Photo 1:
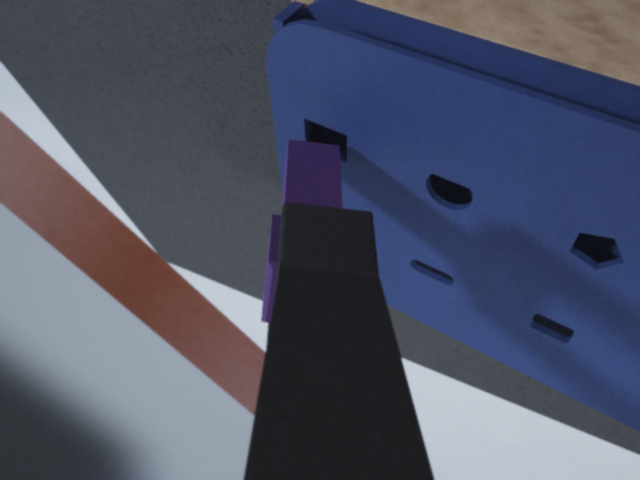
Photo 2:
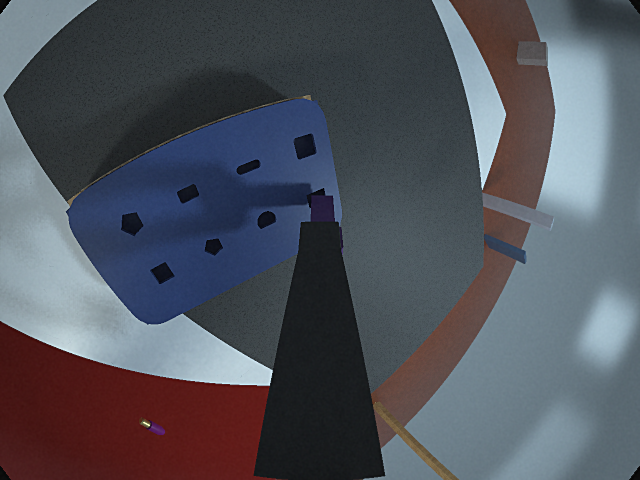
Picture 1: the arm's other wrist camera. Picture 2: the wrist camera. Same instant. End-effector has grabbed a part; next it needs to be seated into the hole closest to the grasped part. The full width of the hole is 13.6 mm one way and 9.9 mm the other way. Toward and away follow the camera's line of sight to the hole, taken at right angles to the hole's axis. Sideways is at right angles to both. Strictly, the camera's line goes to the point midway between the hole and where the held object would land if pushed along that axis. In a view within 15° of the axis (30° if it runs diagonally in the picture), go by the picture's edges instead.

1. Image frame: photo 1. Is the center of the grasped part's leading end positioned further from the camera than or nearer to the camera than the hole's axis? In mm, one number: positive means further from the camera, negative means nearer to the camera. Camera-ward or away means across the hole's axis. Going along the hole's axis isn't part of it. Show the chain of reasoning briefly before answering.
Photo 1: leading end at [311, 156], hole at [325, 140]
Photo 2: leading end at [322, 201], hole at [316, 198]
Let g be the gap along the axis, d the offset away from photo 1's camera, and s the offset to the right in photo 1
s ≈ 0.0 mm
In photo 1 it looks 5.6 mm out along the axis: 0.79 g + 0.62 d = 5.6
In photo 2 it looks 0.1 mm across the axis (down is positive): -0.96 d + 0.28 s = 0.1
Solving: g = 7.2 mm, d = -0.1 mm
Answer: -0.1
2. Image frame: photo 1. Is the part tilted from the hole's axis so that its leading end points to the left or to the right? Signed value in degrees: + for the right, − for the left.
-23
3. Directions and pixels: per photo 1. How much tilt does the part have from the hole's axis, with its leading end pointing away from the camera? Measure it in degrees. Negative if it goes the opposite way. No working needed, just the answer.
26
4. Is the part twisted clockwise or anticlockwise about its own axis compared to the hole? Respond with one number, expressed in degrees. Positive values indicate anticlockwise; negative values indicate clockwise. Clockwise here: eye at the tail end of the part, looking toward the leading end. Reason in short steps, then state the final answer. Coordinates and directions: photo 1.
Across its leading end, its midline runs from [288, 153] to [334, 159]
Matched to the hole, that would run from [288, 156] to [334, 156]
So it's rolled about 8° clockwise
Answer: -8
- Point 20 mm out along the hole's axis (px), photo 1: [283, 186]
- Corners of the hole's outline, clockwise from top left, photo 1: [303, 118], [347, 135], [347, 162], [305, 145]
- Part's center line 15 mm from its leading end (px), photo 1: [311, 191]
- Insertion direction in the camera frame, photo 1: [0.54, -0.68, 0.49]
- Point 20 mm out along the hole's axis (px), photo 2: [333, 207]
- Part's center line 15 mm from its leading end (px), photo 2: [322, 216]
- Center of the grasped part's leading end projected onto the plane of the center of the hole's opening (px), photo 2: [316, 198]
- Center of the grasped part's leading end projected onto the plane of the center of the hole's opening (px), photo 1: [325, 140]
